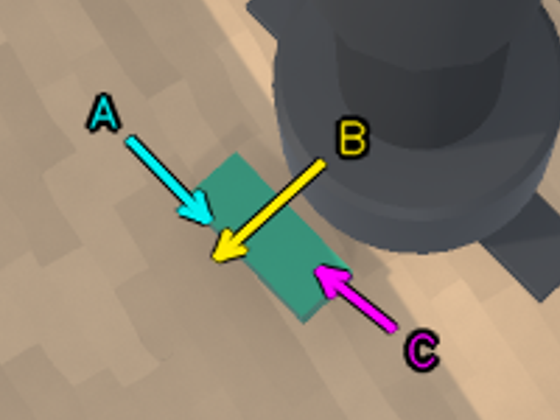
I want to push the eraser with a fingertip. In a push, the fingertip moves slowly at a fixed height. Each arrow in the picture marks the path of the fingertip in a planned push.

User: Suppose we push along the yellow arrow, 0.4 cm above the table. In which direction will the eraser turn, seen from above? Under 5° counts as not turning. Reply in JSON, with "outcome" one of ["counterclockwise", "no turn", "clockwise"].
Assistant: {"outcome": "counterclockwise"}
